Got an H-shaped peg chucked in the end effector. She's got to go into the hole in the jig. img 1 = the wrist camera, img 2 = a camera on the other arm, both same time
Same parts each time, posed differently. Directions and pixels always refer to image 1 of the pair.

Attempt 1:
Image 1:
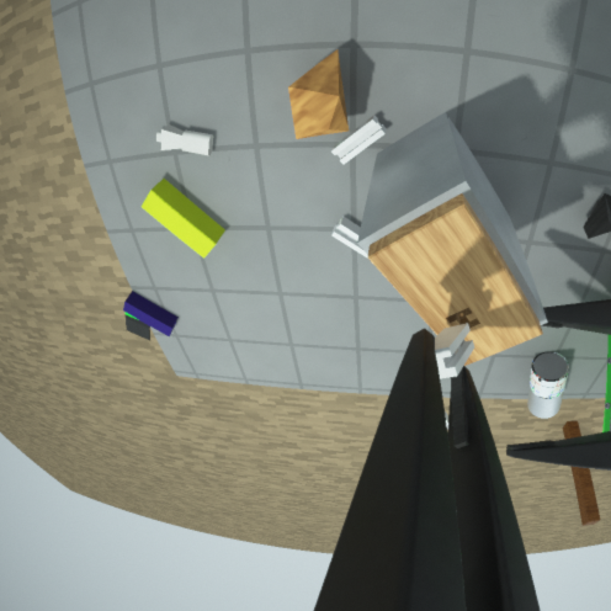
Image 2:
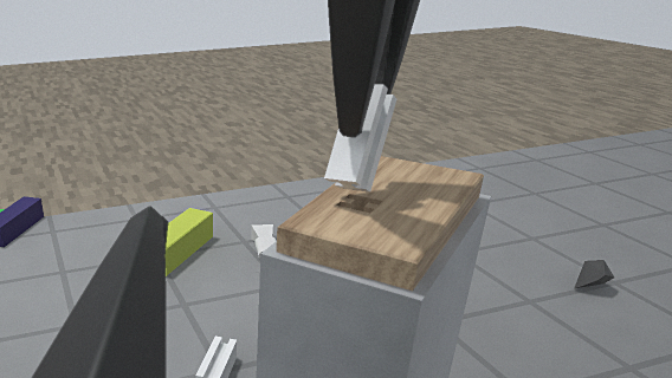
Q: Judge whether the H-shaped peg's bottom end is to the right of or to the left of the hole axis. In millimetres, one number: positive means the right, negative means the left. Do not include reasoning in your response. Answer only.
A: -2

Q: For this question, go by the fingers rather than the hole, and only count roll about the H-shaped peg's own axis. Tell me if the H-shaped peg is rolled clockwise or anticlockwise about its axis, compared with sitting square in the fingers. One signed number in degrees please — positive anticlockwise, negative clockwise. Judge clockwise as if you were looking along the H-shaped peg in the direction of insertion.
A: -15

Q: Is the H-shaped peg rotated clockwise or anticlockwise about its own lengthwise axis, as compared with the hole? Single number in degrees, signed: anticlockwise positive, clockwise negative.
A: -10

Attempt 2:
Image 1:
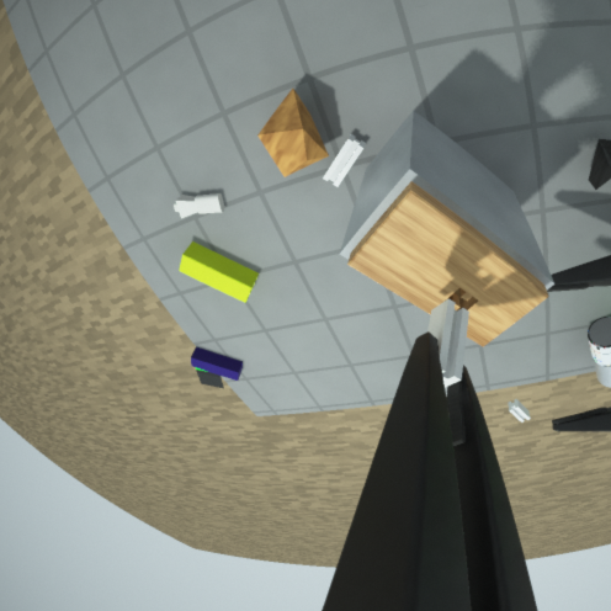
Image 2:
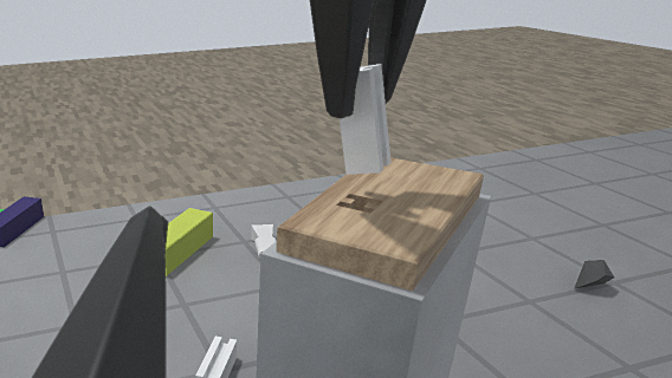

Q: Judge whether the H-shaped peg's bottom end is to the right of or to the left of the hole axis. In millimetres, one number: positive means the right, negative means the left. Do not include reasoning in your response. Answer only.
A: -4

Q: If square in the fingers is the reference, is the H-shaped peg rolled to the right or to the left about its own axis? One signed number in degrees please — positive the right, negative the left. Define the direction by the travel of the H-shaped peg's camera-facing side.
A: -15

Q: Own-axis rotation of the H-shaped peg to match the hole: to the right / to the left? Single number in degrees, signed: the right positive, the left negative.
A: 2

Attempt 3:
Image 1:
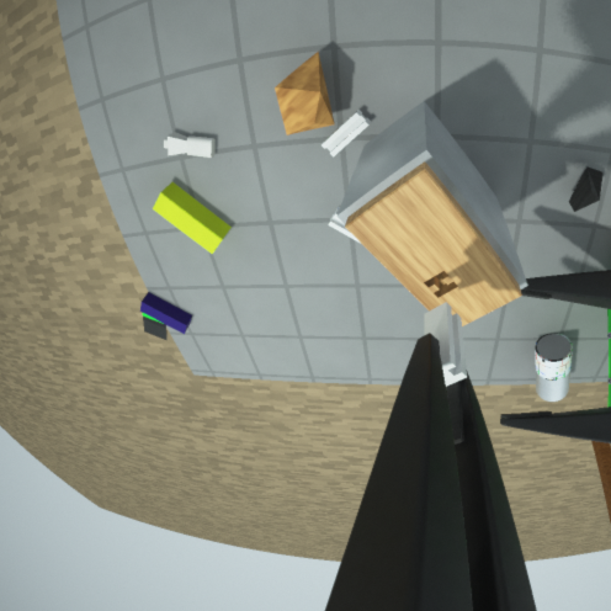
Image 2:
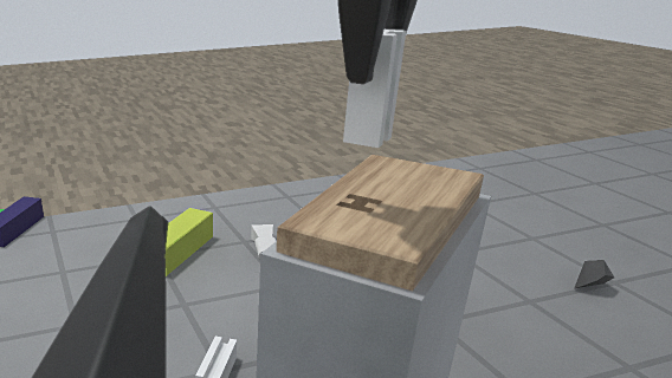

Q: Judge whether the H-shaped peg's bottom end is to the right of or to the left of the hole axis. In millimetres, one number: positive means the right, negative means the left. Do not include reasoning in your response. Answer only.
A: 0

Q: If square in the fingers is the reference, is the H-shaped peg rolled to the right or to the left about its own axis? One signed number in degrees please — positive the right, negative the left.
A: 0

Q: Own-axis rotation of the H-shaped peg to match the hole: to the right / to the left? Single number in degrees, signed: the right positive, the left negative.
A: 0

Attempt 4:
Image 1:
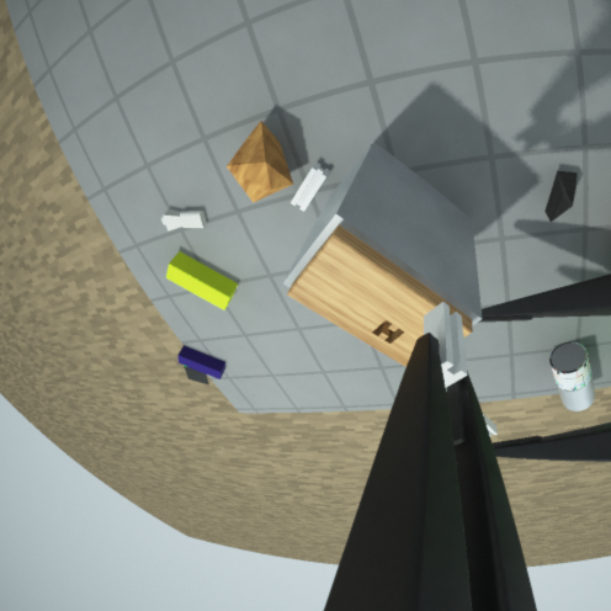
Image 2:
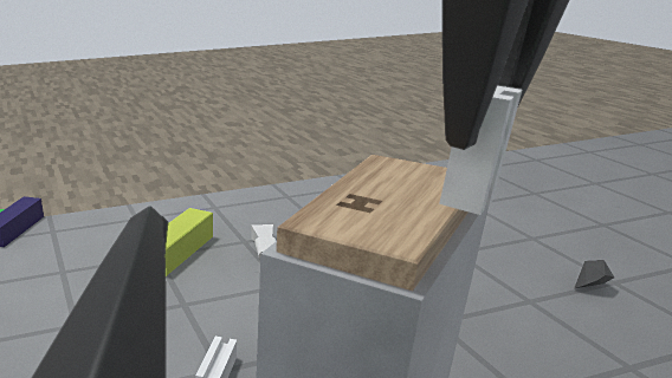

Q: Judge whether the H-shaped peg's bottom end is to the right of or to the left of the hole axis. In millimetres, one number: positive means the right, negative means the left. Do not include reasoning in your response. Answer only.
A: 22

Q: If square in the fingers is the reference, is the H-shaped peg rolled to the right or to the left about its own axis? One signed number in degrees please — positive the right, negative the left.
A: -8

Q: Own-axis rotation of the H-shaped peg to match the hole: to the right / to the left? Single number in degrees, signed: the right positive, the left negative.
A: -4

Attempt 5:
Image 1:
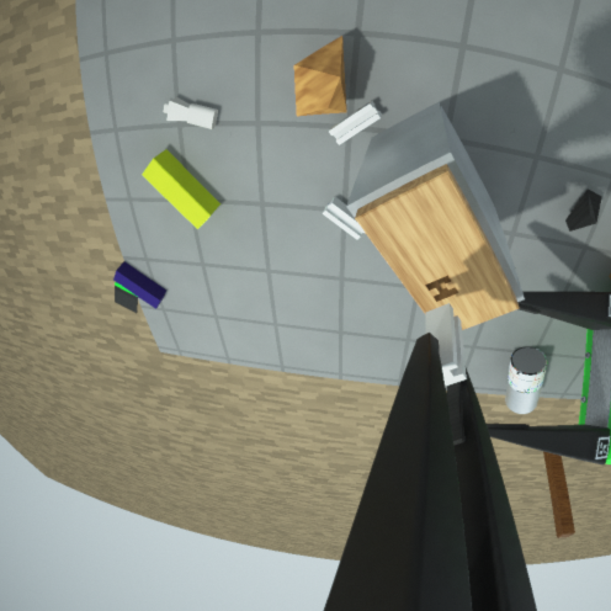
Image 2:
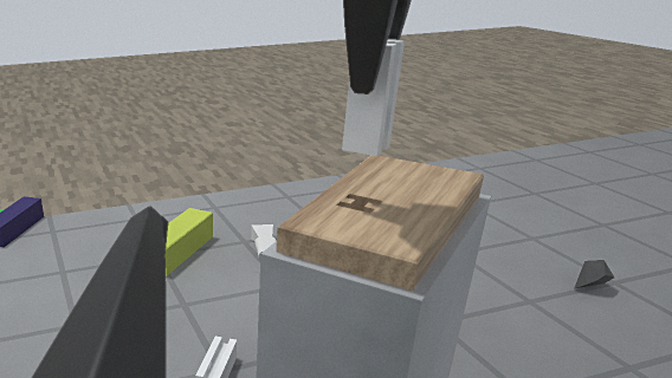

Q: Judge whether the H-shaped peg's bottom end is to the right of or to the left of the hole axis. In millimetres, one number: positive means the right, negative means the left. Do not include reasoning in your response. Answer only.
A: 0

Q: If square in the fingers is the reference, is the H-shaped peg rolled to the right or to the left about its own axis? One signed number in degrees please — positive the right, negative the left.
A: 8

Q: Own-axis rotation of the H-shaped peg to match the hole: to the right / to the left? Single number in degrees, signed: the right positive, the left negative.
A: 0

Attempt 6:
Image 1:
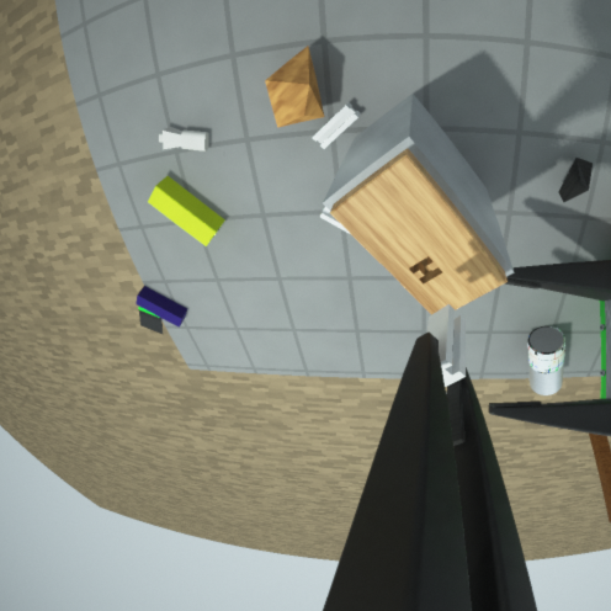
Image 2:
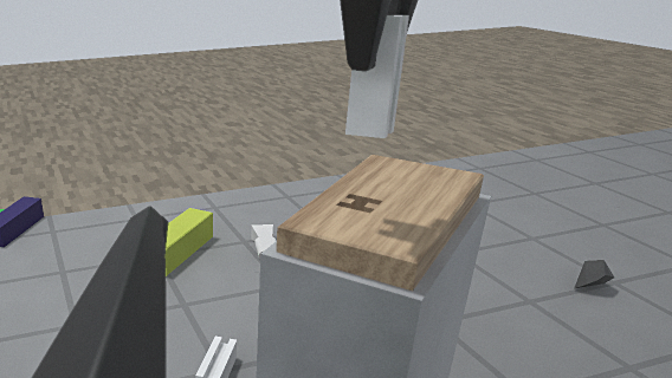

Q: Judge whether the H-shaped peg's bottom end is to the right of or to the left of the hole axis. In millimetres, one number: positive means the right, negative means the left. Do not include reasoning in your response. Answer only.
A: 8

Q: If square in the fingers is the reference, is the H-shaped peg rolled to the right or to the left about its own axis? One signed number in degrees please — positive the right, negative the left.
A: -6

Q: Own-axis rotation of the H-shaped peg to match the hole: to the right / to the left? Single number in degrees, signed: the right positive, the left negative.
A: 6
